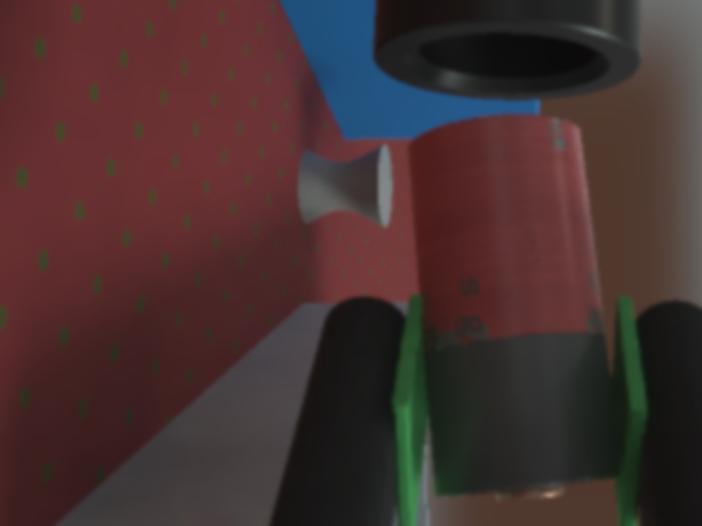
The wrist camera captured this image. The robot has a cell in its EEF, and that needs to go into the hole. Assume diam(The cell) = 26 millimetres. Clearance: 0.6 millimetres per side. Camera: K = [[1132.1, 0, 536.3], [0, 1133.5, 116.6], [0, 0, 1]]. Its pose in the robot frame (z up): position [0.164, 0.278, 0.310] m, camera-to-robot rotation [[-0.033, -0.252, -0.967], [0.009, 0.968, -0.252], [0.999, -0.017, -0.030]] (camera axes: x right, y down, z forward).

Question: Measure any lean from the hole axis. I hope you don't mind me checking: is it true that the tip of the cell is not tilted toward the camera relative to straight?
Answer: Yes
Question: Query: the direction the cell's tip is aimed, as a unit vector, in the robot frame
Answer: [-0.06, -0.99, -0.10]
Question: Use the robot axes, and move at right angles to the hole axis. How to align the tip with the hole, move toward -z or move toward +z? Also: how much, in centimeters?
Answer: 0.19 cm +z
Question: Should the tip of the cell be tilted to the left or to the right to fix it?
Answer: The tip should be tilted to the right.
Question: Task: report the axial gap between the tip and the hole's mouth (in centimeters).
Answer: 1.13
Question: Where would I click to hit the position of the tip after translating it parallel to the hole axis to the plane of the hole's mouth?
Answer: (495, 68)
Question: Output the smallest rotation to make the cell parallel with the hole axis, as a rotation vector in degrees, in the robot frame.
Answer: [-7, 0, 3]
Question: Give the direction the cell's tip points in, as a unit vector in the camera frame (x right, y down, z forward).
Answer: [-0.11, -0.95, 0.31]
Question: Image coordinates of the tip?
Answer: (493, 140)
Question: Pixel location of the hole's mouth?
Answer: (507, 65)
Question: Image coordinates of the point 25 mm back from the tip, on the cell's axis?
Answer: (510, 305)
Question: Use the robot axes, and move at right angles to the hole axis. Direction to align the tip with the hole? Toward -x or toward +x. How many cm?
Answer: 0.14 cm +x
